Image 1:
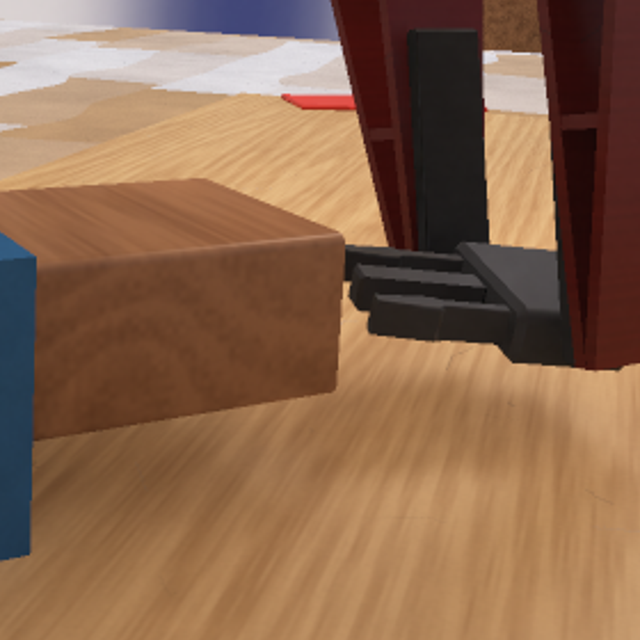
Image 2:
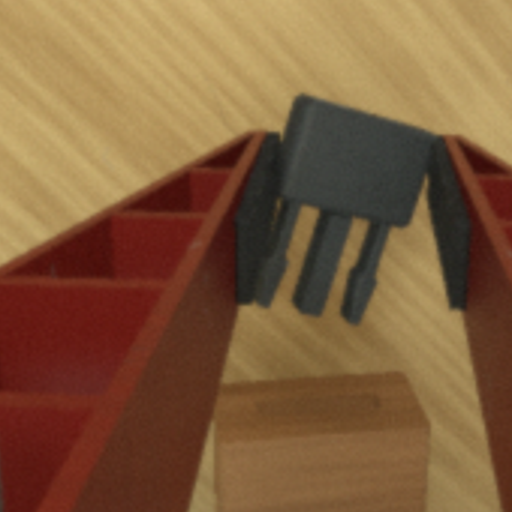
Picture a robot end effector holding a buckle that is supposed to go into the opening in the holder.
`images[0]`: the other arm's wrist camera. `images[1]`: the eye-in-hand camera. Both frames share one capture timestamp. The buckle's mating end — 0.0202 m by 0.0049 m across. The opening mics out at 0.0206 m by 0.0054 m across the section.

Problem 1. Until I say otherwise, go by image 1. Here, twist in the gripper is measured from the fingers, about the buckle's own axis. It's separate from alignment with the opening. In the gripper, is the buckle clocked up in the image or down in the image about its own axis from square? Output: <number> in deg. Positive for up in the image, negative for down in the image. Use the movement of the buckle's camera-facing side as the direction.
-22

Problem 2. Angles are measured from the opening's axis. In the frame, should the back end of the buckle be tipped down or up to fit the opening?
up

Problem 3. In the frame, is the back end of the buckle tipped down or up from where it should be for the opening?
down

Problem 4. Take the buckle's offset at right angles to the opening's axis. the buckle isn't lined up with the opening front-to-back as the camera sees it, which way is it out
back, away from the camera

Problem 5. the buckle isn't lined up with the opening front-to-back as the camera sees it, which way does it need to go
forward, toward the camera

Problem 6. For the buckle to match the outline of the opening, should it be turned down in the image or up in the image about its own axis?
up

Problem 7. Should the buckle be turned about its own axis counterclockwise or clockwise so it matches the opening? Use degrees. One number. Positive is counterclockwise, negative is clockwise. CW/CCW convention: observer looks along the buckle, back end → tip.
-9

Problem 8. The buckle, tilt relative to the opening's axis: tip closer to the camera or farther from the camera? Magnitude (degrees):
farther, 15 deg

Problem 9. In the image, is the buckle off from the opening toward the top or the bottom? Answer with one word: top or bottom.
bottom

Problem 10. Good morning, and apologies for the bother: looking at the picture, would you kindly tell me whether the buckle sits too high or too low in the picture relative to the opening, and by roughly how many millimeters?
Too low, by 2.7 mm
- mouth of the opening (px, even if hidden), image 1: (261, 276)
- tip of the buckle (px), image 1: (353, 287)
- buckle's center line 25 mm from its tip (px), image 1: (529, 302)
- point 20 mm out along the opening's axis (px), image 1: (391, 262)
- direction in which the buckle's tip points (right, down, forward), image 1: [-0.98, -0.11, -0.18]
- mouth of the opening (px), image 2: (318, 404)
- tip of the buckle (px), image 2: (305, 311)
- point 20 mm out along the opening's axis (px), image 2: (319, 294)
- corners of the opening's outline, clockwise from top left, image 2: (254, 400), (375, 392), (382, 408), (257, 417)
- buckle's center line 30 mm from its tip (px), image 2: (360, 138)
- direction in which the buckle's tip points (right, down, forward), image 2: [-0.30, 0.94, 0.13]
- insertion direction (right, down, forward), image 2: [-0.02, 0.96, 0.29]
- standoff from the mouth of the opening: 15.5 mm
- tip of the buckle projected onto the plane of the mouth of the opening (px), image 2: (304, 394)
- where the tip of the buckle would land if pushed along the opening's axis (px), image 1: (253, 299)
